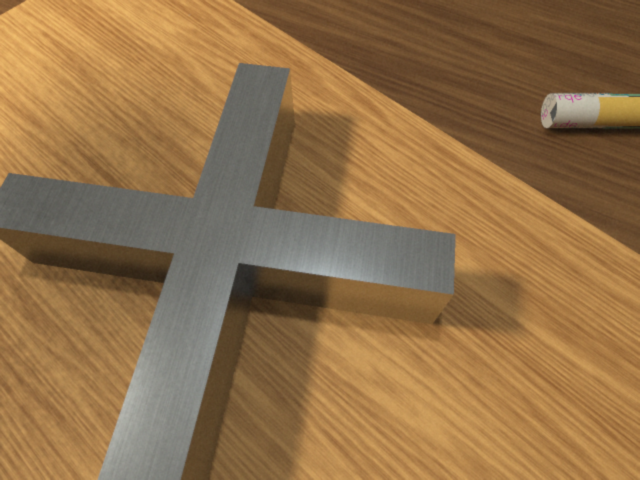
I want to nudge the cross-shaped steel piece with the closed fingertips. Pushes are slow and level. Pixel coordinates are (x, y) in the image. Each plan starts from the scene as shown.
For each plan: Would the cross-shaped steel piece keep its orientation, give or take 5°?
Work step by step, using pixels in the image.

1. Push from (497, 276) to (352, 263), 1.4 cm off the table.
Center of mass: (224, 249)
The line of the push goes through the center of mass.
That leaves almost no lever to turn it.
Answer: Yes

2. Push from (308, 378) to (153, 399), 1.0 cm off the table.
Center of mass: (224, 249)
Looking along the push, its line passes 5.1 cm left of the center of mass.
Pushing on the left turns it clockwise.
Answer: No

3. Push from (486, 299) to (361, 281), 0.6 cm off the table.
Center of mass: (224, 249)
The line of the push goes through the center of mass.
That leaves almost no lever to turn it.
Answer: Yes
